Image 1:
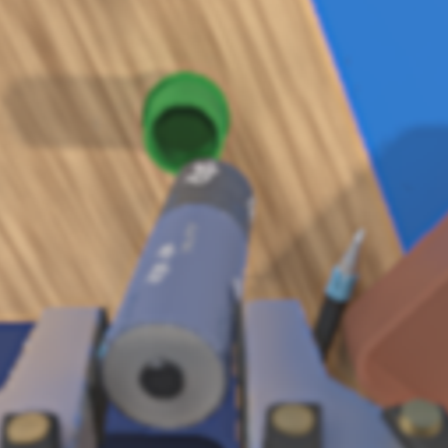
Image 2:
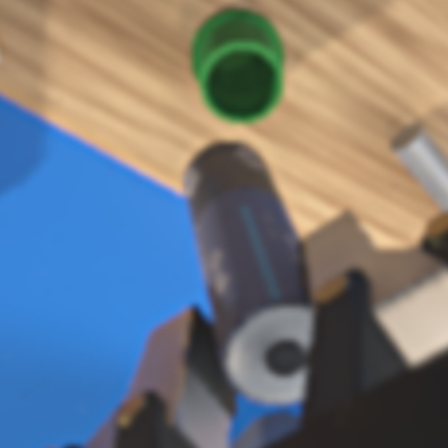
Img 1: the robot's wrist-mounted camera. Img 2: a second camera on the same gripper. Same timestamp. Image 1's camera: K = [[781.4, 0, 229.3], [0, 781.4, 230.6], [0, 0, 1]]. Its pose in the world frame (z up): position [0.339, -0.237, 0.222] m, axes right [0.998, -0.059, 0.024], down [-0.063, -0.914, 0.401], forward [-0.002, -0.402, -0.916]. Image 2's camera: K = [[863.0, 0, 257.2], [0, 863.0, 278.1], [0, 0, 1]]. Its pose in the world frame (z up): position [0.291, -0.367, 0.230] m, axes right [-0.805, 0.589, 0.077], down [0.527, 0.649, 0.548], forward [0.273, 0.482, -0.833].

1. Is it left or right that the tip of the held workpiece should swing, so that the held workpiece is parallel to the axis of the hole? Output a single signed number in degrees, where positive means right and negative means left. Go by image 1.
-6.0
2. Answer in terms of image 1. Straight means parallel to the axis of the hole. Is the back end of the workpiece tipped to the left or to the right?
left
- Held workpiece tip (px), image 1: (212, 199)
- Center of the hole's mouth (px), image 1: (184, 138)
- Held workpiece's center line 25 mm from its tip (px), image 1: (197, 250)
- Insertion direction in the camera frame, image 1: [-0.02, -0.40, 0.92]
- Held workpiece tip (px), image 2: (226, 180)
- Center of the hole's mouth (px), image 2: (242, 84)
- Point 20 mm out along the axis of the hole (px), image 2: (247, 116)
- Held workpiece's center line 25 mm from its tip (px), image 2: (244, 233)
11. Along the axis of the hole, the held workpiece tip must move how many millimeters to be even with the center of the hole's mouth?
Unclear from this far: about 34 to 55 mm. A closer look would settle it.
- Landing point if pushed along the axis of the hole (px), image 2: (218, 100)
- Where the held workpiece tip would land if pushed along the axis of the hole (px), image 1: (211, 138)
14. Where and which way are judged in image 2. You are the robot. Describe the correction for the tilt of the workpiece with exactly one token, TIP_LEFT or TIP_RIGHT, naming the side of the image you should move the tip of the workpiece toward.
TIP_RIGHT
